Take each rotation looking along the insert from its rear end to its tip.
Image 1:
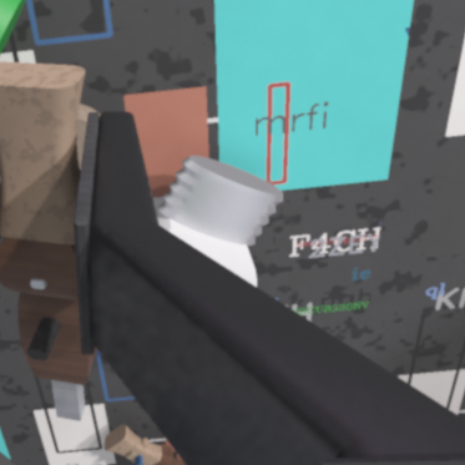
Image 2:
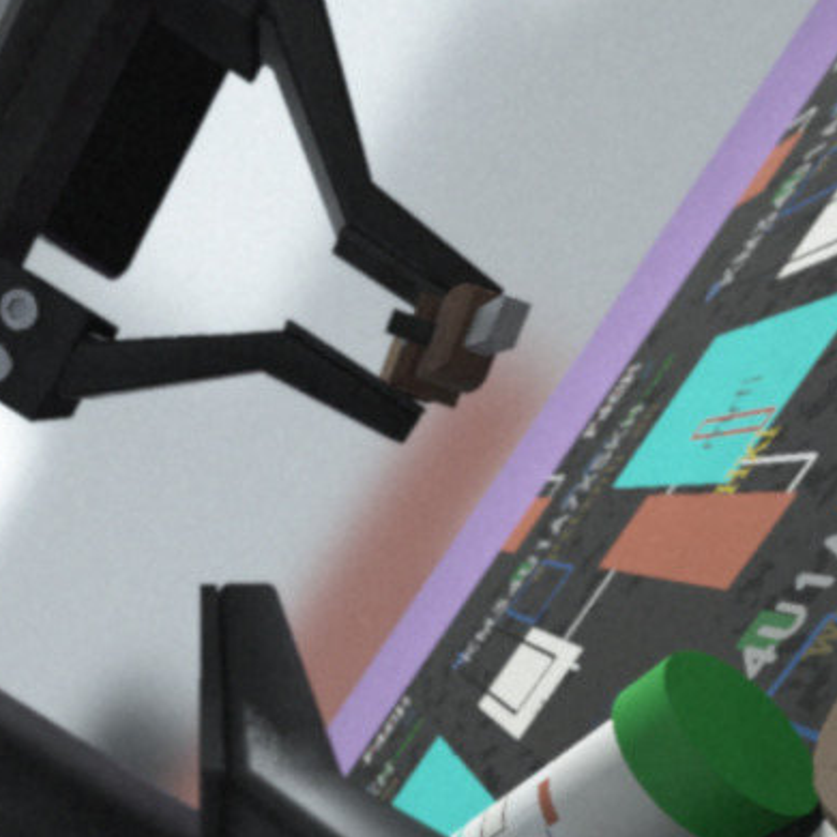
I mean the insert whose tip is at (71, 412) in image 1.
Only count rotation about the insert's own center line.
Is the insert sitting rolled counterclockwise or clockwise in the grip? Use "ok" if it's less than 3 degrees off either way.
Clockwise

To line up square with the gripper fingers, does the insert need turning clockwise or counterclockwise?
Counterclockwise

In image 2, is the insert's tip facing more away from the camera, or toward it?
Toward
